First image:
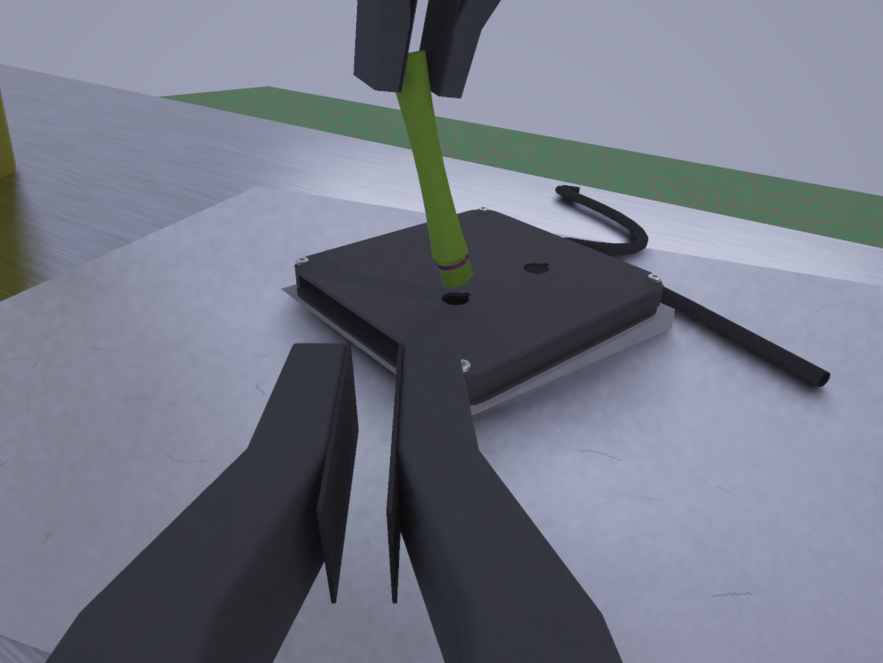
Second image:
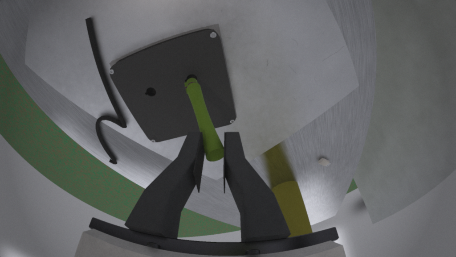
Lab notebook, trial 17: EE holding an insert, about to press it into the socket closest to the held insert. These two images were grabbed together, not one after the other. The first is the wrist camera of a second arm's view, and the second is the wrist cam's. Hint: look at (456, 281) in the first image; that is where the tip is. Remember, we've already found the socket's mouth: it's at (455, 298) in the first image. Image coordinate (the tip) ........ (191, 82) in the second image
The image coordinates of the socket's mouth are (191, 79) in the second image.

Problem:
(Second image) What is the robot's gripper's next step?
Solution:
Swing the insert's tail end 12° left and 6° towards the camera, pivoting on its tip. Roll it 11° counterclockwise, as seen from its tail end. Then guide it straight in.
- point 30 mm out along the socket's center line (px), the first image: (457, 223)
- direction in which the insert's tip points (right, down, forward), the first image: [0.22, 0.86, 0.46]
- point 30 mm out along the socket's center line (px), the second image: (190, 94)
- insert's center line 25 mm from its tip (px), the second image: (196, 98)
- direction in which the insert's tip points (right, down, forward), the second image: [-0.33, -0.74, 0.59]
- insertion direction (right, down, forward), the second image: [-0.15, -0.67, 0.73]
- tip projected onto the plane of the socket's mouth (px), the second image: (191, 79)
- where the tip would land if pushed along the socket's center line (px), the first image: (455, 298)
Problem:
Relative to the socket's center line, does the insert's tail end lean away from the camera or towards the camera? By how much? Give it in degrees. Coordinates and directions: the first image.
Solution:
1° away
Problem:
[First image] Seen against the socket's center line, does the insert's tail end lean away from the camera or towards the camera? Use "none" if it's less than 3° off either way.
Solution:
none
